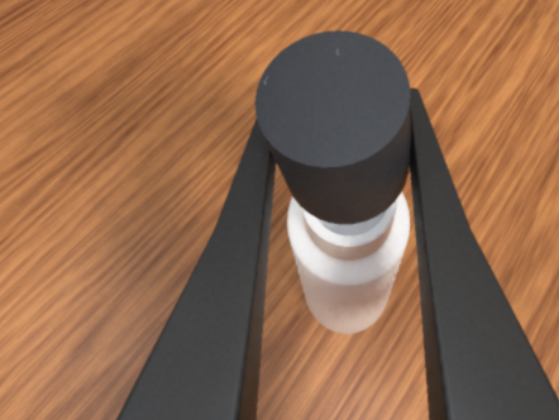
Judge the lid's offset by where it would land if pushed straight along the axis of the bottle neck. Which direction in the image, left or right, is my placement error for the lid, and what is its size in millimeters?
Left, 1 mm
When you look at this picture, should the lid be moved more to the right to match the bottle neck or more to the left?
right
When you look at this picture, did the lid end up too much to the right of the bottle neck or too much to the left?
left
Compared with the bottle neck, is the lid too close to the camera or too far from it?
Too far
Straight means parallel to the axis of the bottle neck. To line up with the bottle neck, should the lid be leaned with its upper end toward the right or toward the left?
Its upper end should be leaned toward the right.
